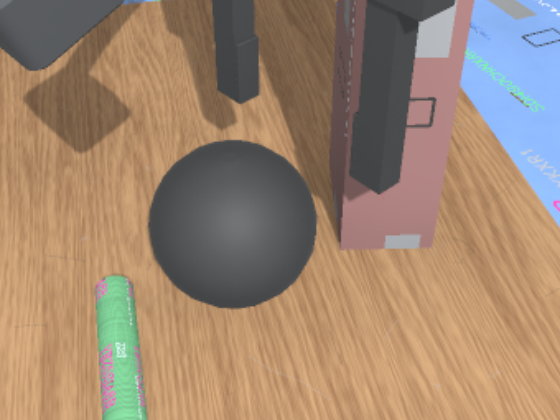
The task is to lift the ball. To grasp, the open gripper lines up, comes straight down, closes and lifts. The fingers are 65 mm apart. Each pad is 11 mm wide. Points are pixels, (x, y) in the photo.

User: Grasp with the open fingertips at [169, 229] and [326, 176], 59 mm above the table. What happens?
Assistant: It slips out of the fingers as they lift.
